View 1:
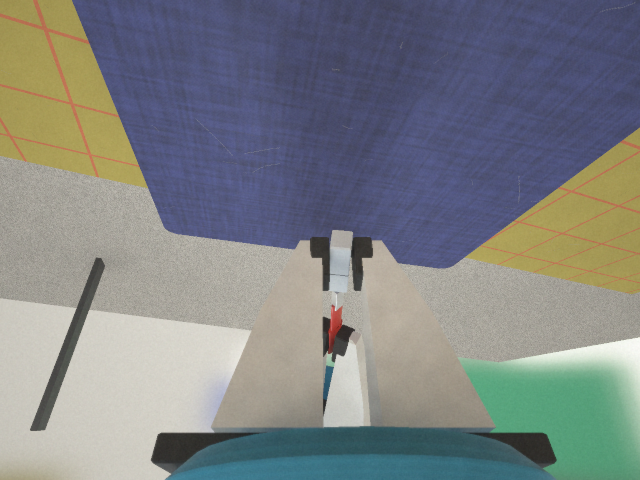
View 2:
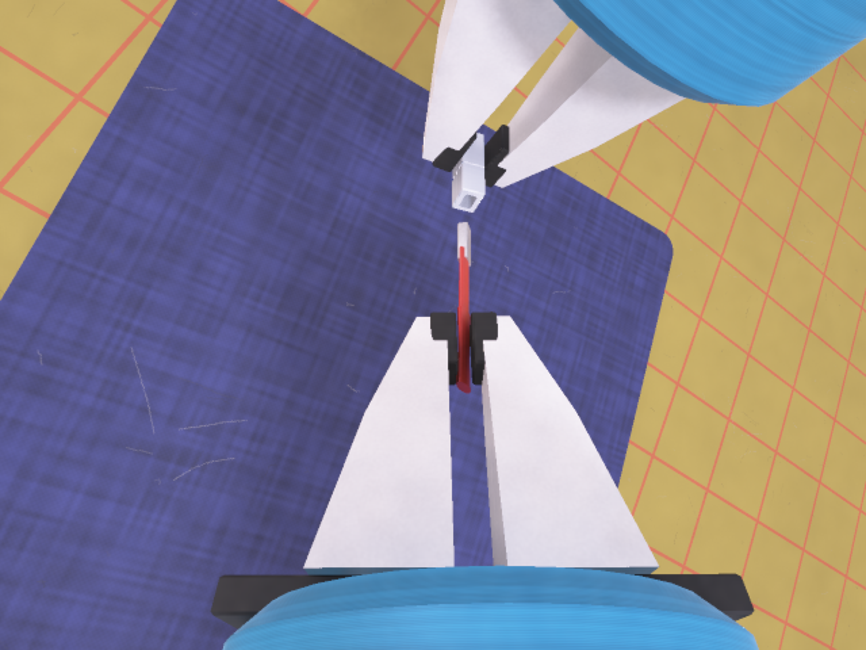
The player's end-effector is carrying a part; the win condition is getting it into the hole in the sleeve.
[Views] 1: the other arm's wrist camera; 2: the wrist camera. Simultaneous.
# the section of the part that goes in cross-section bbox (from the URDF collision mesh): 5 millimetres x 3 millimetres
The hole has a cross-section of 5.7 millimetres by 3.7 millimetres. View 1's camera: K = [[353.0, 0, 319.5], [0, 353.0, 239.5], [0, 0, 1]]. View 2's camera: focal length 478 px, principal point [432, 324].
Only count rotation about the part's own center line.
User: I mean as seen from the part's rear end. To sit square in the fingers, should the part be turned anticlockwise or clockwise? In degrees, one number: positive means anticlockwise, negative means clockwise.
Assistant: -17
